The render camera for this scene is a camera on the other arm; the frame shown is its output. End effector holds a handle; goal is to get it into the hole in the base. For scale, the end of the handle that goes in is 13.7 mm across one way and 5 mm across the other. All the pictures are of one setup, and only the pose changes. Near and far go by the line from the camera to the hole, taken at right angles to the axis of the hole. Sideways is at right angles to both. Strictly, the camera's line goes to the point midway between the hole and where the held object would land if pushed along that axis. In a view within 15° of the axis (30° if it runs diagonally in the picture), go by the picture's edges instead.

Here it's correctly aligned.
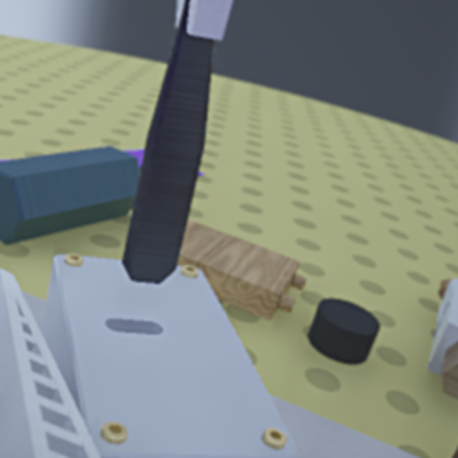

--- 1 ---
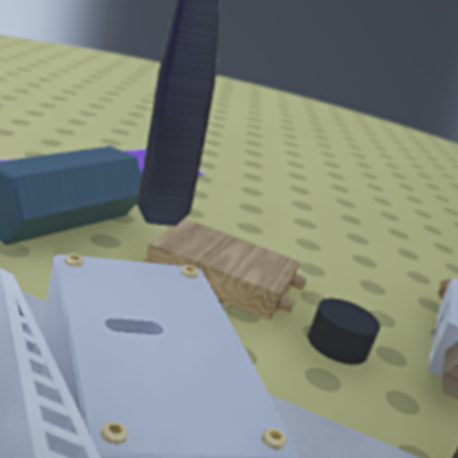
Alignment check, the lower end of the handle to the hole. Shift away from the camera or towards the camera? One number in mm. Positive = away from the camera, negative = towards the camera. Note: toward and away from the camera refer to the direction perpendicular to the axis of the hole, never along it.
-4
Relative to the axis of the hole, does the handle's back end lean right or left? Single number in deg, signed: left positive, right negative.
1
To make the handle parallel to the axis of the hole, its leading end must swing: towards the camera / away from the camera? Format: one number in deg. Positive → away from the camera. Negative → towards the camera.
2
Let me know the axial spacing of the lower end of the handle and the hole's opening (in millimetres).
27 mm

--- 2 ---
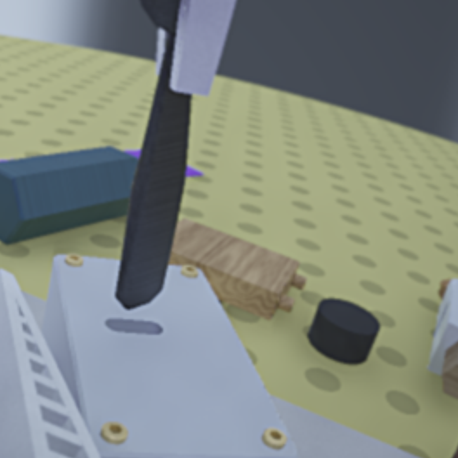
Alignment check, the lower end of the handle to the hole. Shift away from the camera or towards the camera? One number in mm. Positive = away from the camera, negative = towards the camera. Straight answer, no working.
-2
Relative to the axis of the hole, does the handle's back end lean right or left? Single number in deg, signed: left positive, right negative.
2
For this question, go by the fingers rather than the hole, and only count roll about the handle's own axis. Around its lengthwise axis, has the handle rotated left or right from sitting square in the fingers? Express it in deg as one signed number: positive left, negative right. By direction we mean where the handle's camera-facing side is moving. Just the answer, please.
-24
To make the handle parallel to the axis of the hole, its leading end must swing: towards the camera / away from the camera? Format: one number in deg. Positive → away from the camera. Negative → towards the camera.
-14
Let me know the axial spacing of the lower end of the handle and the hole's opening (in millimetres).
6 mm

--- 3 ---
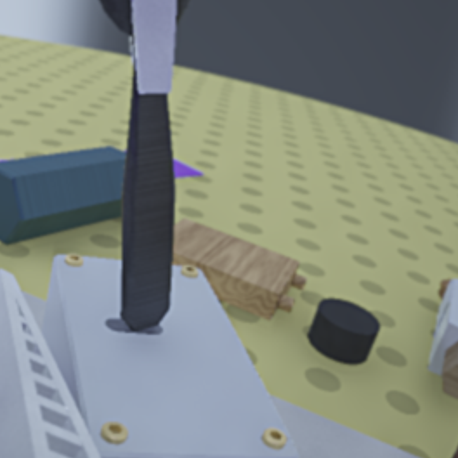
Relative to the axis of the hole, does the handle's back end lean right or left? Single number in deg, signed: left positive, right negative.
10
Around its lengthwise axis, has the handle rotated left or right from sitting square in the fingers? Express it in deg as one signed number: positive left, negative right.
-25
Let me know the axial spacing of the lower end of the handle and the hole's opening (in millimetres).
1 mm

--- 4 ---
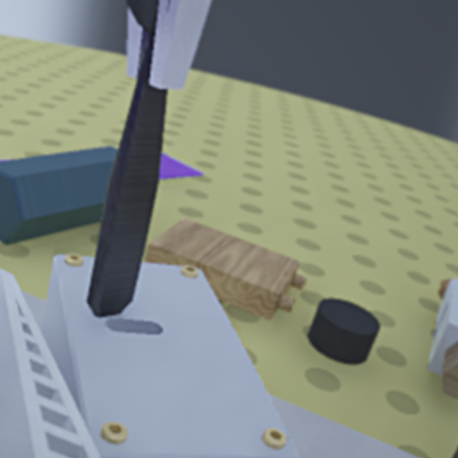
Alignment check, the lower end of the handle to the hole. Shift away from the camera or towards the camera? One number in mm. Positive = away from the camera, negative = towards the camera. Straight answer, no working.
-3
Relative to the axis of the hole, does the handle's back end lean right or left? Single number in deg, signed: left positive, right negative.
0
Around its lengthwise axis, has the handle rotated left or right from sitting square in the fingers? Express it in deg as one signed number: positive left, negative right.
0
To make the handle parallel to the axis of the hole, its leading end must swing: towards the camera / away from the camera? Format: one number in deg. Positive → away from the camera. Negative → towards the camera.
0
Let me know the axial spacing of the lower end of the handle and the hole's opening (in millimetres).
0 mm

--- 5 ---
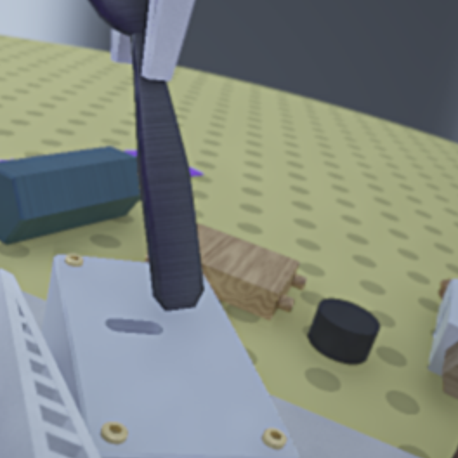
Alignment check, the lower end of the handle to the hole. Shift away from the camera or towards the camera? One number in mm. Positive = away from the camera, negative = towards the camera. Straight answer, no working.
-4
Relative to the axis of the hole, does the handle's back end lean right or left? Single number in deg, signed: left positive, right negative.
21
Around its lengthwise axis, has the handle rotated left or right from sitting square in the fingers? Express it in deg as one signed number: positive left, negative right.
14
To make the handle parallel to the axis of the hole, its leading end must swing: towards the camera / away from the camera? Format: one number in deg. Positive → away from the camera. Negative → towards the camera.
23
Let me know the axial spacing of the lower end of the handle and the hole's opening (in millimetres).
6 mm
